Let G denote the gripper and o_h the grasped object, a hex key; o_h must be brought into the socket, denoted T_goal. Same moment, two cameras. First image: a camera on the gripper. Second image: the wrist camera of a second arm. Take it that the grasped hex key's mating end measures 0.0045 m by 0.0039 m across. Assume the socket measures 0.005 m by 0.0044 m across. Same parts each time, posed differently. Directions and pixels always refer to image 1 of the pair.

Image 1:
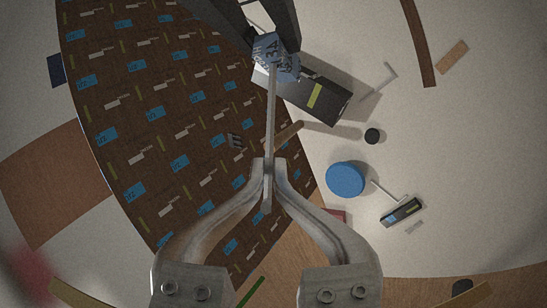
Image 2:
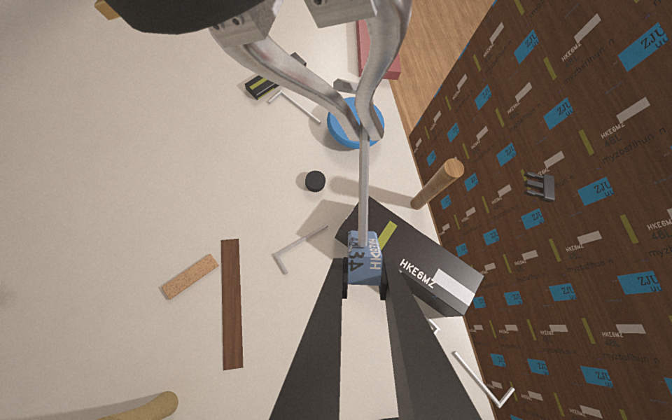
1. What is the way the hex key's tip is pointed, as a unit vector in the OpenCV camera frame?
[0.04, -0.99, 0.12]

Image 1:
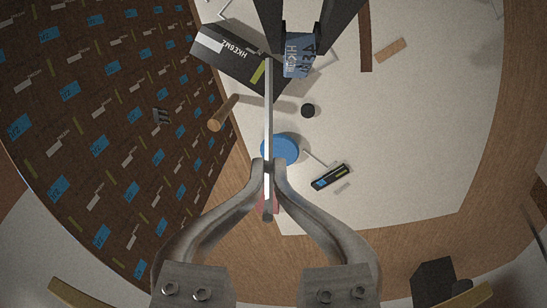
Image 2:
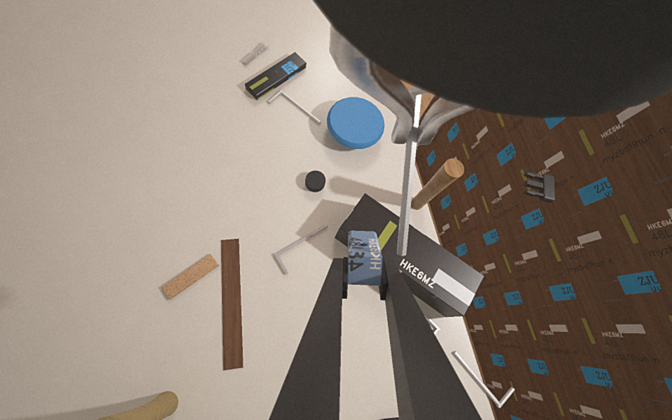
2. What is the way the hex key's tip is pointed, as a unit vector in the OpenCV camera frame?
[0.00, -1.00, -0.03]

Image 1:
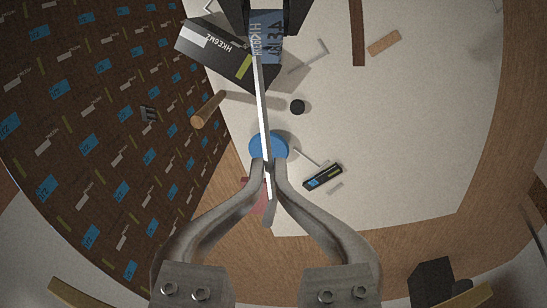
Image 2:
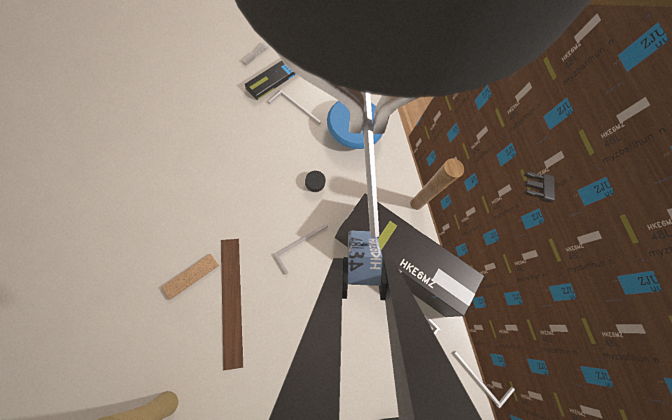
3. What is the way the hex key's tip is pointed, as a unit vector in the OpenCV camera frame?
[-0.11, -0.98, -0.14]
